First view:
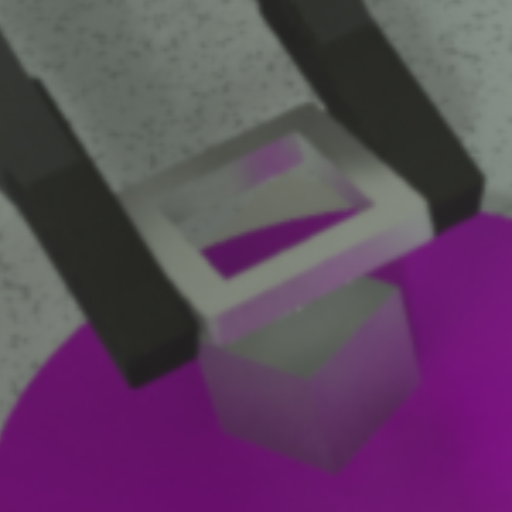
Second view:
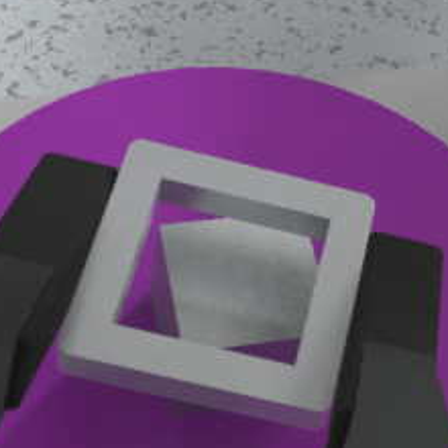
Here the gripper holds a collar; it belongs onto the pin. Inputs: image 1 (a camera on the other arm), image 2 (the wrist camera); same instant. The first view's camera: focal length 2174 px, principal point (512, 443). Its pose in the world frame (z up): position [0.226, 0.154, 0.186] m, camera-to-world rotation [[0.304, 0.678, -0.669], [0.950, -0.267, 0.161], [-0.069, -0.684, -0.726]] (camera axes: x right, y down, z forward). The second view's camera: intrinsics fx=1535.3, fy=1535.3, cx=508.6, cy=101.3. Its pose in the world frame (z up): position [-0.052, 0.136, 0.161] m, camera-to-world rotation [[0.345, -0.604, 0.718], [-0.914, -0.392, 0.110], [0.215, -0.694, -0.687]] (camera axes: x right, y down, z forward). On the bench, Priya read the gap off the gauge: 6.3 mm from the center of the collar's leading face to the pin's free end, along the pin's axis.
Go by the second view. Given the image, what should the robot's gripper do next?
Twist the collar 23.9° counterclockwise, as seen from its rear end. Move the collar 2.2 mm right and 6.2 mm to the far side. Then slide it straight on.
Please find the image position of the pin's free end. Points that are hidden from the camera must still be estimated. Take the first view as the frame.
(295, 312)
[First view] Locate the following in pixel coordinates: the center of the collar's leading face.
(271, 234)
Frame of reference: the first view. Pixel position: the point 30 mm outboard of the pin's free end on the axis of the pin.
(230, 87)
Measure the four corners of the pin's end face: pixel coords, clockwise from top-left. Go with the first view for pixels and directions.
(191, 338), (282, 249), (398, 287), (309, 380)
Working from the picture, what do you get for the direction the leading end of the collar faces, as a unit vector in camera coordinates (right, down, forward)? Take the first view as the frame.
[0.15, 0.72, 0.68]
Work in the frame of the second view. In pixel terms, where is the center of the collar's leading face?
(221, 291)
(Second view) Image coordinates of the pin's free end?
(245, 278)
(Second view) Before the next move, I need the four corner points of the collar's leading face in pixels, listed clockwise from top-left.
(130, 160), (370, 219), (322, 434), (53, 372)
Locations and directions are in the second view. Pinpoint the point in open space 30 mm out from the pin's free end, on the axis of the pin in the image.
(281, 112)
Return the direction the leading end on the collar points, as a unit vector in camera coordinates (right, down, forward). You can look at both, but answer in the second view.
[-0.24, 0.62, 0.74]
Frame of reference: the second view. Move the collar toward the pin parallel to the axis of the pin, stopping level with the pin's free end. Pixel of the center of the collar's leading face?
(215, 321)
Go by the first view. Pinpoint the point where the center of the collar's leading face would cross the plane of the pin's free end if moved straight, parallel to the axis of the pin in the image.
(283, 278)
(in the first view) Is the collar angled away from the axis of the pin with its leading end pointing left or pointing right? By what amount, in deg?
0.0°
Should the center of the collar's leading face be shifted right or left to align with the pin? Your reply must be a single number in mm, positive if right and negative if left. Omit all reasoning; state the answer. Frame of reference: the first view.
0.2
